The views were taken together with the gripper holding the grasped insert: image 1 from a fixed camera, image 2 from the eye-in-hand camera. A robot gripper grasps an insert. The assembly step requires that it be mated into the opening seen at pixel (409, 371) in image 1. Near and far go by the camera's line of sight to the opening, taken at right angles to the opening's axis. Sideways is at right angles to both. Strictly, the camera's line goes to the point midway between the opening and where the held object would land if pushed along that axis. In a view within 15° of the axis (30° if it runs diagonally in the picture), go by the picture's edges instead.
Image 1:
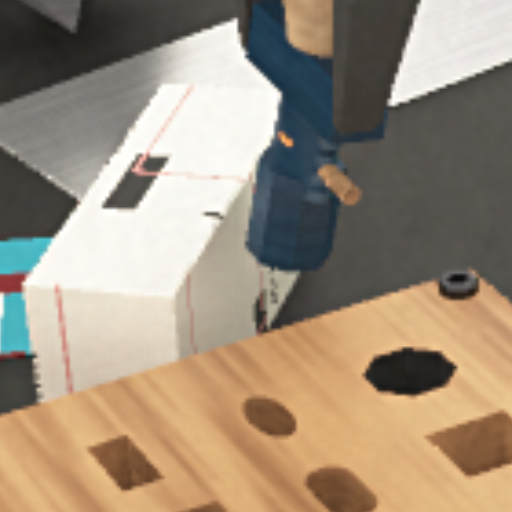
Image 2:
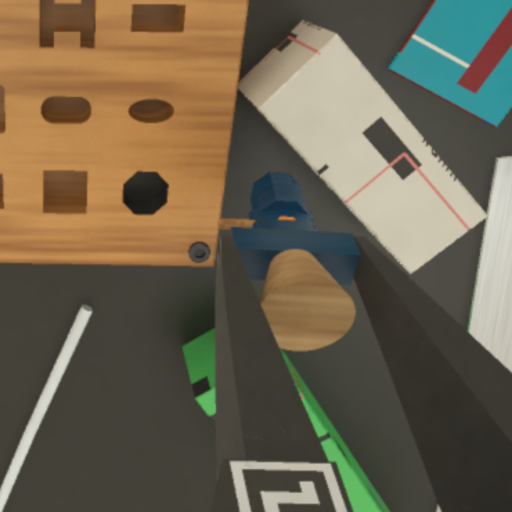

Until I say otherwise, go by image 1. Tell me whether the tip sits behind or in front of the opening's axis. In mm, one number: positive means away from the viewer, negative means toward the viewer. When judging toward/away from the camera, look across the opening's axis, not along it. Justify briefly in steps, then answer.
Image 1: tip at (287, 253), opening at (409, 371)
Image 2: tip at (274, 191), opening at (145, 193)
Let g be the gap along the axis, d the offset away from image 1's camera, and s the offset to the right in image 1
s ≈ -18.2 mm
In image 1 it looks 20.6 mm out along the axis: 0.85 g + 0.52 d + 0.01 s = 20.6
In image 2 it looks 36.4 mm across the axis (right is positive): 0.74 d - 0.68 s = 36.4
Solving: g = 4.6 mm, d = 32.5 mm
Final answer: 32.5

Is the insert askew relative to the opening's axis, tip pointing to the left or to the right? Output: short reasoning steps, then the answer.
Tip at (287, 253)
30 mm back along its center line: (314, 88)
If it were straight, that would be at (274, 88)
The difference has a component of 39.5 px to the right
At about 6.3 px/mm, that's 39.5 / 6.3 = 6.3 mm
Its back end leans asin(6.3 / 30) = 12° that way, so its tip points to the left
Final answer: left

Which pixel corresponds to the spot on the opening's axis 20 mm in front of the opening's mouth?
(403, 260)

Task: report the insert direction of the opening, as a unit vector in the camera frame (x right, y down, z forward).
[0.10, 0.82, 0.56]

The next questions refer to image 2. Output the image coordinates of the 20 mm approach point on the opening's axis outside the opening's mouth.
(151, 216)

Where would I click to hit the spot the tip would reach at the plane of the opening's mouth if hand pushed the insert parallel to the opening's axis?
(270, 186)

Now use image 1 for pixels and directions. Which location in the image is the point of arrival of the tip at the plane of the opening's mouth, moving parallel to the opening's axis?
(289, 276)

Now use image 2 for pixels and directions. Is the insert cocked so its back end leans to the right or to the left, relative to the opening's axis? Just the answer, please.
left
